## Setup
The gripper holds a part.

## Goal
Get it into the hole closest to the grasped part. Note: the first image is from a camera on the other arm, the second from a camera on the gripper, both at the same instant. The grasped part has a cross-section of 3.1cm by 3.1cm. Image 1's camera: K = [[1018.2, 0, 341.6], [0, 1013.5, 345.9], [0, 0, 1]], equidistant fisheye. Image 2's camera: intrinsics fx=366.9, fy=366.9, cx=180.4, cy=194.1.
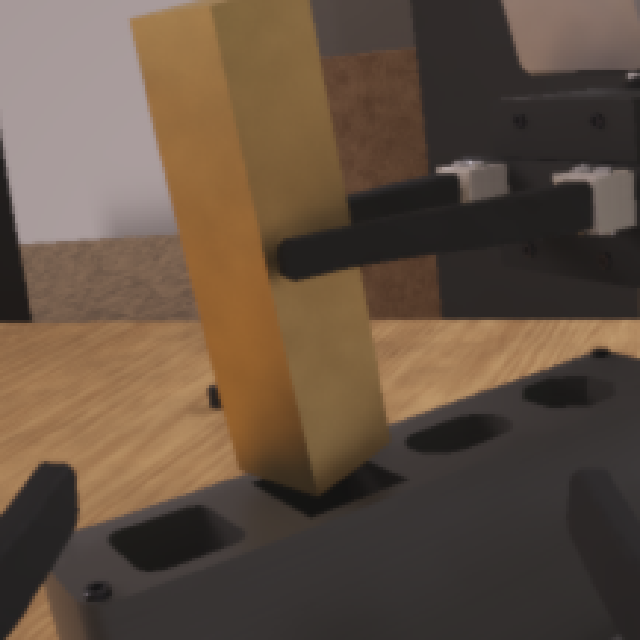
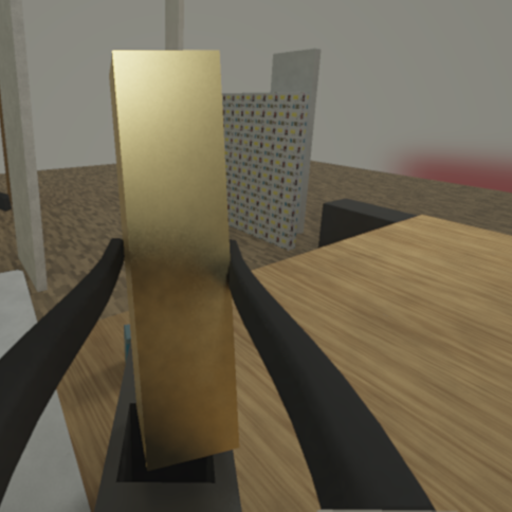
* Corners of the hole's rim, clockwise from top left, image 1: (249, 483), (344, 450), (410, 479), (310, 518)
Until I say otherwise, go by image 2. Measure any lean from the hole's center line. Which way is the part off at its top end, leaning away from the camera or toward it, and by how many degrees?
Away from the camera, 8°
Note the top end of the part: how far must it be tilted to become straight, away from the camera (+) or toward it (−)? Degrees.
-8°
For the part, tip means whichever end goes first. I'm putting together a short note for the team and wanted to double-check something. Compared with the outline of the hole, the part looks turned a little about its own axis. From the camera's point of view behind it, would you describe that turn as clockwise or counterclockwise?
Counterclockwise
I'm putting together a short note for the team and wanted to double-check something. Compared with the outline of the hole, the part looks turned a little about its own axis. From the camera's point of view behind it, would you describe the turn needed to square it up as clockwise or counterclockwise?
Clockwise
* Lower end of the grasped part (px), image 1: (315, 456)
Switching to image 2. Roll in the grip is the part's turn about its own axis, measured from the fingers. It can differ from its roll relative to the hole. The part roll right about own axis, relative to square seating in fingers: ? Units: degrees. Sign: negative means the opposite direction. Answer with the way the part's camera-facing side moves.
13
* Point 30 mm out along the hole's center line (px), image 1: (315, 380)
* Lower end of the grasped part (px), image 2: (183, 425)
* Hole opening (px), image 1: (328, 481)
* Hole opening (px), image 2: (167, 438)
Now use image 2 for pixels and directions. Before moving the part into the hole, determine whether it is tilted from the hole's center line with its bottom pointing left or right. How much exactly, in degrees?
Right, 4 degrees
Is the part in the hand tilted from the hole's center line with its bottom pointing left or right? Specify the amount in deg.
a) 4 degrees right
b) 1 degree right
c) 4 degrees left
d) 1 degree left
a
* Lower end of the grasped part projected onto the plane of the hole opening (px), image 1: (317, 476)
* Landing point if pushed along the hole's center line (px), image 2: (183, 438)
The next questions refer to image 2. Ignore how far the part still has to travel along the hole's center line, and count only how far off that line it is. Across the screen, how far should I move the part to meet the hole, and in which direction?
5.9 mm to the left
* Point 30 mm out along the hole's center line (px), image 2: (167, 369)
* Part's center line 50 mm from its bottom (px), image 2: (174, 293)
